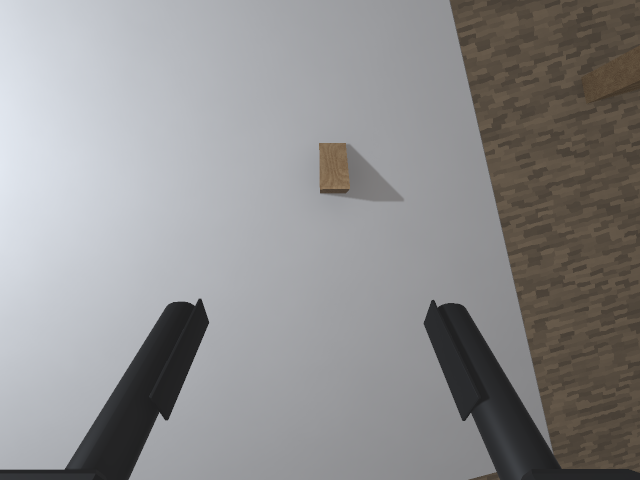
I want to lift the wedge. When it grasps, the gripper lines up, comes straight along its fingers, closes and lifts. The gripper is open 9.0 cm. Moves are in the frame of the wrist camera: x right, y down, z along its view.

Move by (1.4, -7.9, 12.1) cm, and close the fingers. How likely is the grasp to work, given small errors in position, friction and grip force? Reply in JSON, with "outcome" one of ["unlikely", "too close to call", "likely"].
{"outcome": "too close to call"}

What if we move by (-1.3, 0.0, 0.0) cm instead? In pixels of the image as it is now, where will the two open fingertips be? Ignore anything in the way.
(174, 310) and (395, 311)

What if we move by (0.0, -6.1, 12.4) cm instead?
(267, 202) and (369, 203)
